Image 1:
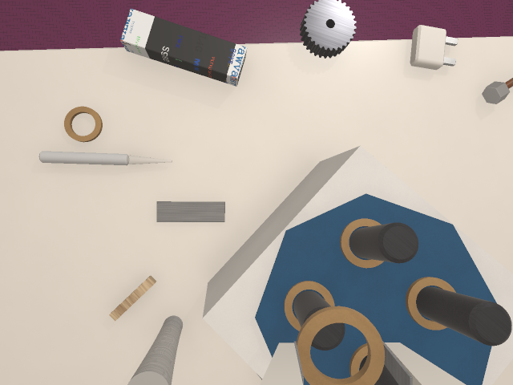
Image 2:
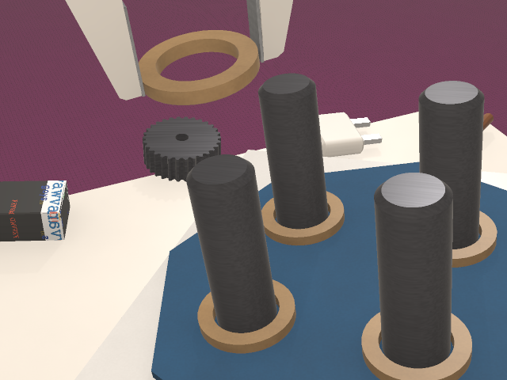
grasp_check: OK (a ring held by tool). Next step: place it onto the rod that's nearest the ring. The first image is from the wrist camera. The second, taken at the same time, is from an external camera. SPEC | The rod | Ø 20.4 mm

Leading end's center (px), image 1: (338, 348)
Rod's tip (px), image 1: (324, 329)
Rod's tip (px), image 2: (219, 169)
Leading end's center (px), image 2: (199, 72)
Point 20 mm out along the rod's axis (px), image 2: (207, 108)
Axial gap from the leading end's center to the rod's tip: 30.7 mm
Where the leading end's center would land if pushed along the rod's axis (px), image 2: (218, 168)
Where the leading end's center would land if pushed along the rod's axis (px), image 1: (324, 328)
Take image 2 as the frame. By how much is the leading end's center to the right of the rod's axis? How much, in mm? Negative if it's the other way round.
-0.3
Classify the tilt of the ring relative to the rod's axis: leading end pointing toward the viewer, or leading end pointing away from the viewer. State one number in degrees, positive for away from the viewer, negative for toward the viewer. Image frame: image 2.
5
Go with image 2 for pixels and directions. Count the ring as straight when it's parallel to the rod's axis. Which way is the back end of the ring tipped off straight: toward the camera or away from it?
The back end is tipped toward the camera.
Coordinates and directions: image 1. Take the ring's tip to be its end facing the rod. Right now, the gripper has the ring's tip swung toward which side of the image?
Right
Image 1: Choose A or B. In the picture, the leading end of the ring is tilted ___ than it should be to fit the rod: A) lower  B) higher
B
